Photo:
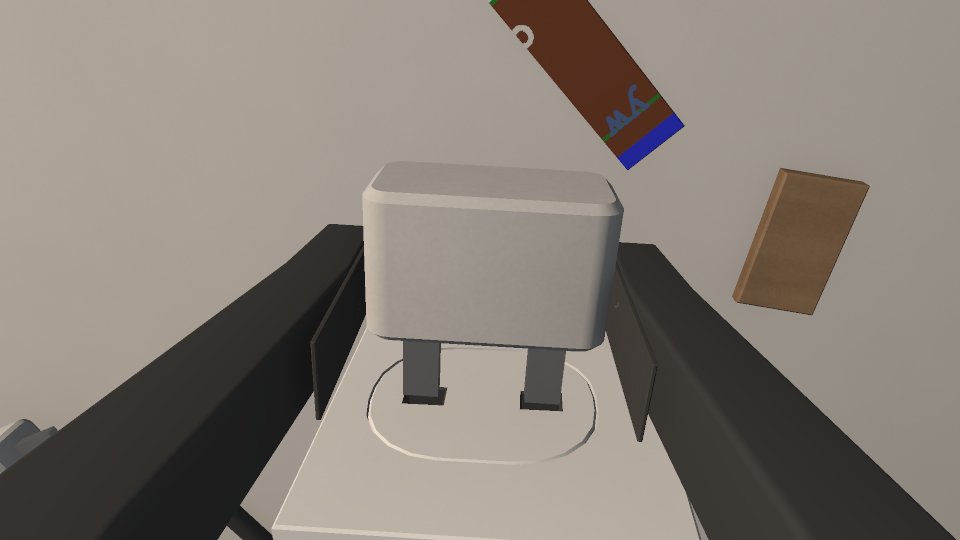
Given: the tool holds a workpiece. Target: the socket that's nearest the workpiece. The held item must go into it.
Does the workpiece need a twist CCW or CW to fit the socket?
It needs a 2° twist CW.

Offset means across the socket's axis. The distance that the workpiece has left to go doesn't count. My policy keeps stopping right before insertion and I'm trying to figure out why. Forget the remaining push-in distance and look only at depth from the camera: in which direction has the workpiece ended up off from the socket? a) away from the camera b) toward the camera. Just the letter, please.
b

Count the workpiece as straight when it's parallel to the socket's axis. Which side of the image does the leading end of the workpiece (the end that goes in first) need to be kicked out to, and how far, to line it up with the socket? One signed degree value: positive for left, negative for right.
-3°

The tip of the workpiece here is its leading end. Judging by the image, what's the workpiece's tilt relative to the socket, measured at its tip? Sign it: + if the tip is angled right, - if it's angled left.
-3°
